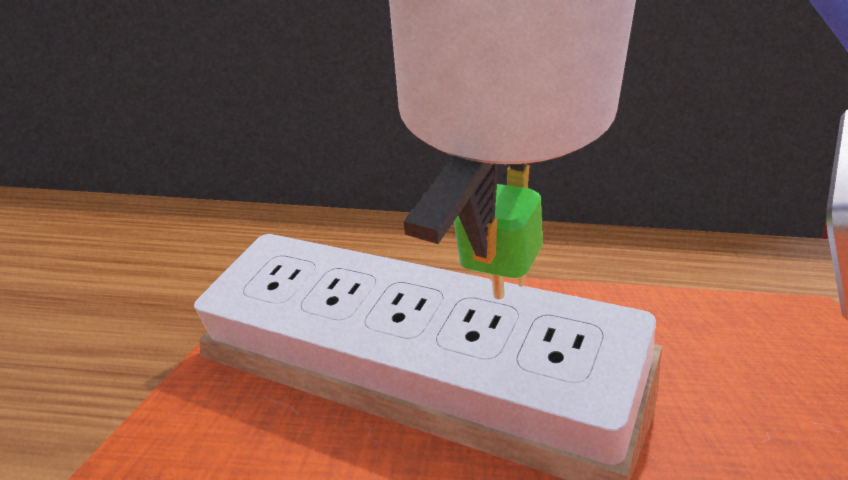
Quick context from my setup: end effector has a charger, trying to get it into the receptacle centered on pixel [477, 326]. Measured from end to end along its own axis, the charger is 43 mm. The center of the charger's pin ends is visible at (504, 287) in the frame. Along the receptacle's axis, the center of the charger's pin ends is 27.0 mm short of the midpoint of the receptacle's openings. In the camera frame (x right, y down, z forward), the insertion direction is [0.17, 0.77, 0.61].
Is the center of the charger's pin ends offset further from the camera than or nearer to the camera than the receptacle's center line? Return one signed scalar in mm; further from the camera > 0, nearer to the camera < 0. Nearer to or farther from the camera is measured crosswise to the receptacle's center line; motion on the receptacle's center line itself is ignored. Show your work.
Tip at (504, 287), receptacle at (477, 326)
Gap along the axis ≈ 27.0 mm
Pushed straight in, it lands at (509, 331)
Its miss has a component of 8.9 px nearer to the camera
Scale that way ≈ 1.66 px/mm
Offset = 8.9 / 1.66 = 5.4 mm
Answer: -5.4
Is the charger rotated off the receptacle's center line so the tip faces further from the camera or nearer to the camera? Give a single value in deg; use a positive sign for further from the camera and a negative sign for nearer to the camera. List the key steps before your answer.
Tip at (504, 287)
30 mm back along its center line: (499, 228)
If it were straight, that would be at (497, 231)
The difference has a component of 2.3 px further from the camera
At about 1.6 px/mm, that's 2.3 / 1.6 = 1.4 mm
Its tail end leans asin(1.4 / 30) = 3° that way, so its tip points nearer to the camera
Answer: -3
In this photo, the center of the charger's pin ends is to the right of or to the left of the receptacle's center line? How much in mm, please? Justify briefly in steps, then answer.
Tip at (504, 287), receptacle at (477, 326)
Gap along the axis ≈ 27.0 mm
Pushed straight in, it lands at (509, 331)
Its miss has a component of 31.2 px to the right
Scale that way ≈ 2.25 px/mm
Offset = 31.2 / 2.25 = 13.9 mm
Answer: 13.9 mm right
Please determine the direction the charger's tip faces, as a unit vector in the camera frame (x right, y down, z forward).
[0.14, 0.81, 0.58]
